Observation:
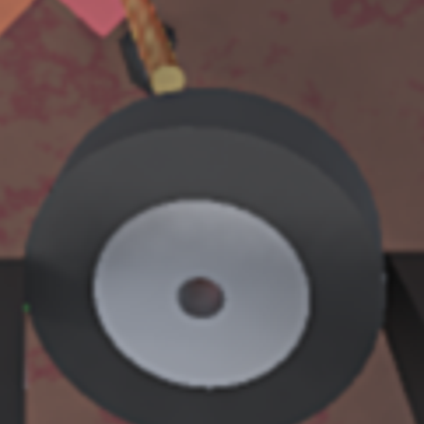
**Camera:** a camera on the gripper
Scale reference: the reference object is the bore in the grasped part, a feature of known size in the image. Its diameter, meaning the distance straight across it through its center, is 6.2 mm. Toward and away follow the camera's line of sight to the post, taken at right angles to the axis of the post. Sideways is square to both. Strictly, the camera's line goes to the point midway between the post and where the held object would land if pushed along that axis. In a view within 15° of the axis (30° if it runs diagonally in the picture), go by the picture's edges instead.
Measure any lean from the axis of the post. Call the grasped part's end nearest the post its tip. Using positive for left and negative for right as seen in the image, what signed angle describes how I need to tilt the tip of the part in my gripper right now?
15°
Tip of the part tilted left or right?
Right
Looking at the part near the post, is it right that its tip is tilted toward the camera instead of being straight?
No
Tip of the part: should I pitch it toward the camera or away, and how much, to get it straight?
Toward, 12°
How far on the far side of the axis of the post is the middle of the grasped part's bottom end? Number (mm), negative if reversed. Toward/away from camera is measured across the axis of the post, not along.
-2.7
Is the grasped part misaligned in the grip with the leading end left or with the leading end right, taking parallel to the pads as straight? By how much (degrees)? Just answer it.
15° right
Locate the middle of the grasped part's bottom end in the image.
(212, 244)
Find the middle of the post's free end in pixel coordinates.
(167, 80)
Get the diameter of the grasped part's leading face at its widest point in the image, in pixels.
335
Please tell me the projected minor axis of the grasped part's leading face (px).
294
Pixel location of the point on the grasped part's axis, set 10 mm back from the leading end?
(204, 281)
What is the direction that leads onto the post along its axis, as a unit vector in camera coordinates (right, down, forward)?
[-0.07, -0.58, 0.81]
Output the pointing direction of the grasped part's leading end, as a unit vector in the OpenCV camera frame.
[0.25, -0.49, 0.84]
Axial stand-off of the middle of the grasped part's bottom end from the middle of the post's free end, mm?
54.2 mm
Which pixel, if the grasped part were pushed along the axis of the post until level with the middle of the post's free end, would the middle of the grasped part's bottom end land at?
(150, 72)
